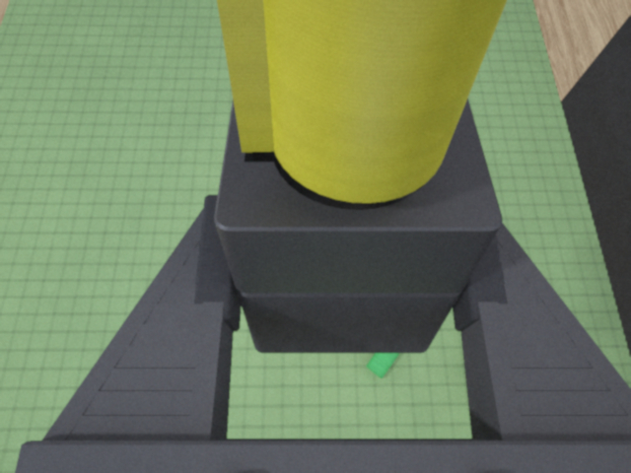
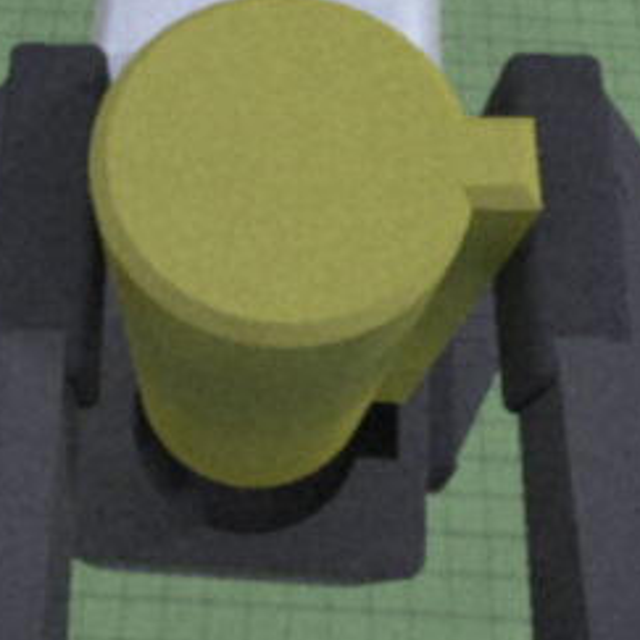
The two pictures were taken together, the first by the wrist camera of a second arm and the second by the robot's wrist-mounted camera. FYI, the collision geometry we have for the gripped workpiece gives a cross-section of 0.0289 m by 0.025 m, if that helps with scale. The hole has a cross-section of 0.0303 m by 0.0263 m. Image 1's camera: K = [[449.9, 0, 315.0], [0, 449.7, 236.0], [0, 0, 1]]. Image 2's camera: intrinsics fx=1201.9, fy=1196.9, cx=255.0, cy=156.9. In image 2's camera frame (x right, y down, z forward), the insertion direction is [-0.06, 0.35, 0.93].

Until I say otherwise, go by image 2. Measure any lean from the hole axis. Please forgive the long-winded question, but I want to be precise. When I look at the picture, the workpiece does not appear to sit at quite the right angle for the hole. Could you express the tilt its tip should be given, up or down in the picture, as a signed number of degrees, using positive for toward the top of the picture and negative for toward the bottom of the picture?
+3°

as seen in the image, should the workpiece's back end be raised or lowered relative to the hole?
it should be lowered.

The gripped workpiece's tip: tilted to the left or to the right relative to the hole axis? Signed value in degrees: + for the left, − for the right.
-1

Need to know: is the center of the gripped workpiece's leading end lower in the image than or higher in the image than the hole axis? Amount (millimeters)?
Higher, 3.8 mm

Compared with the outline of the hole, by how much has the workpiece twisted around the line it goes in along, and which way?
Anticlockwise, 3°.

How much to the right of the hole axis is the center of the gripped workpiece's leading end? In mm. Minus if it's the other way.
0.3

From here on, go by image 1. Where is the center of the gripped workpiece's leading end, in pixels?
[357, 138]

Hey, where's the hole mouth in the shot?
[353, 144]

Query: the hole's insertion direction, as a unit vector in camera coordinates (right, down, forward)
[0.00, 0.56, 0.83]

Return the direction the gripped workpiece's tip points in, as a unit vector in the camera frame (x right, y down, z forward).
[-0.03, 0.52, 0.85]

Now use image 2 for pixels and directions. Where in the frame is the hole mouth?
[248, 414]

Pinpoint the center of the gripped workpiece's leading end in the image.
[253, 373]

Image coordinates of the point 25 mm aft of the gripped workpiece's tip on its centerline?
[262, 310]

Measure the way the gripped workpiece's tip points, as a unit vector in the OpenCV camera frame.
[-0.03, 0.40, 0.92]

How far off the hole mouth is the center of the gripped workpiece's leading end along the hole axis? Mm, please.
4.9 mm

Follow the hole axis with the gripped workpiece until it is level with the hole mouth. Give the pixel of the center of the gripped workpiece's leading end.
[251, 381]

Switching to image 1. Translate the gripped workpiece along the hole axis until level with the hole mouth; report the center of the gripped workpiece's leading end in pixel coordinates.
[354, 161]

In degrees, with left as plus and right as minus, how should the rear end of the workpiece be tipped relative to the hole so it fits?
+2°

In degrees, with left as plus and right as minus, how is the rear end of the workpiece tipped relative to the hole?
-2°

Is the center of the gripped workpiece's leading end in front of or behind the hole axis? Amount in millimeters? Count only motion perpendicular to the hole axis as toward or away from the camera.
In front, 3.7 mm

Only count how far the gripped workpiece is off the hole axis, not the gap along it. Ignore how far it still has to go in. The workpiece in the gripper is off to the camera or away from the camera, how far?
To the camera, 3.7 mm.
